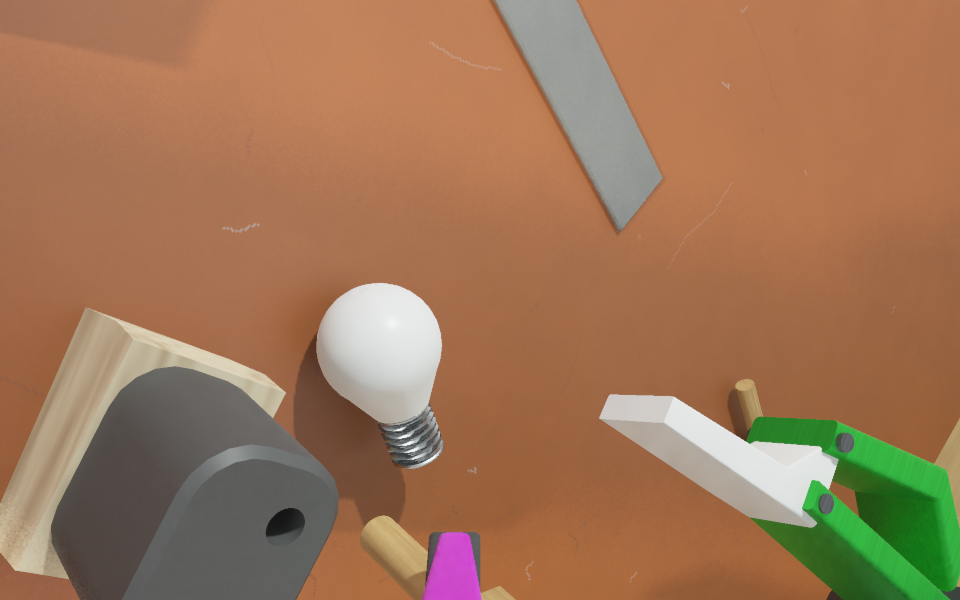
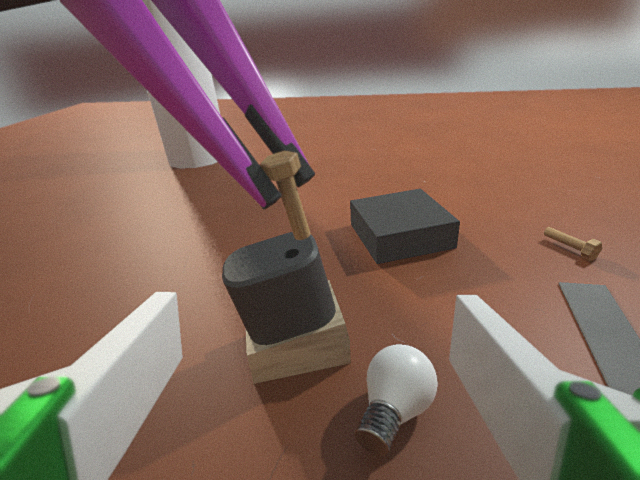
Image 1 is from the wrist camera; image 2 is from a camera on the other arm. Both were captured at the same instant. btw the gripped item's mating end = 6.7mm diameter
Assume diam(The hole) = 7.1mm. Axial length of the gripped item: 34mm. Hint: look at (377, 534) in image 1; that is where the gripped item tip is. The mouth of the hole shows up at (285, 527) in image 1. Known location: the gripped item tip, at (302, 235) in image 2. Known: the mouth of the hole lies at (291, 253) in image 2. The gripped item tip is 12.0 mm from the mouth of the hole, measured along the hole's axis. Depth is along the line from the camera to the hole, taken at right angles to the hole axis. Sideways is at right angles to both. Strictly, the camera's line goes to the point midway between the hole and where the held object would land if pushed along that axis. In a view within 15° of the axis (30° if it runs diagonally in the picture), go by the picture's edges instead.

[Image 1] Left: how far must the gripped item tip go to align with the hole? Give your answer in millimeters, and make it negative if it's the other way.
9.8
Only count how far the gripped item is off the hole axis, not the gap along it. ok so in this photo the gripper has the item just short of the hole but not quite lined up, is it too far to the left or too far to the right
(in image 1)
too far to the right
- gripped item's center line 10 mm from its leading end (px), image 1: (410, 565)
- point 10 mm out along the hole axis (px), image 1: (312, 557)
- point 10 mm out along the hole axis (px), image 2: (284, 234)
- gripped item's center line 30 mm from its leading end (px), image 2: (280, 167)
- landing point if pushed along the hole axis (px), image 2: (309, 258)
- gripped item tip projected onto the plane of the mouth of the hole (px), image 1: (342, 500)
